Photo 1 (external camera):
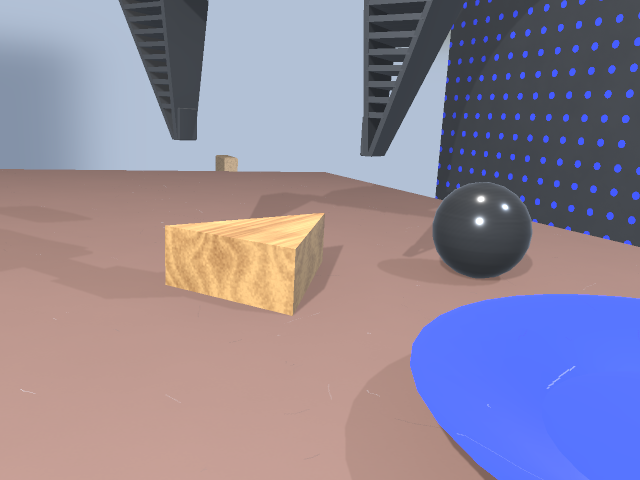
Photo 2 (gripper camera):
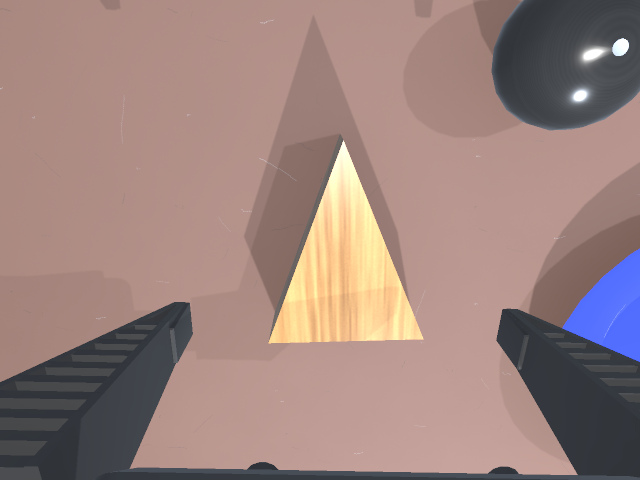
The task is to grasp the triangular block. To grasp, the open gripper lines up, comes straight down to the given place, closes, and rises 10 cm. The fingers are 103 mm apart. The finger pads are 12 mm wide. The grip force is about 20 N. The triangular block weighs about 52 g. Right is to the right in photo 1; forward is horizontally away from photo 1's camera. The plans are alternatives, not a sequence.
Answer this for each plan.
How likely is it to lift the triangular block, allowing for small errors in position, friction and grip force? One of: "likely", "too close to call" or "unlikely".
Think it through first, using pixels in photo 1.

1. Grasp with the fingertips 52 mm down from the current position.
Open fingertips: [188, 239] and [358, 275]
Their height above the table: 13 mm
Way in: clear.
The fingers overlap it by 15 mm from their tips.
Width at the pads: 47 mm
Once gripped, the pads press on it about 20° from head-on.
Weight: about 52 g
Center of mass: [264, 255], 3 mm horizontally from the middle of where it's gripped
The pads can hold that.
Answer: likely

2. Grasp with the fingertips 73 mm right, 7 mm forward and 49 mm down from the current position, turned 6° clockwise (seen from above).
Open fingertips: [330, 236] and [515, 274]
Their height above the table: 16 mm
Way in: a finger hits the triangular block at [322, 217].
Answer: unlikely
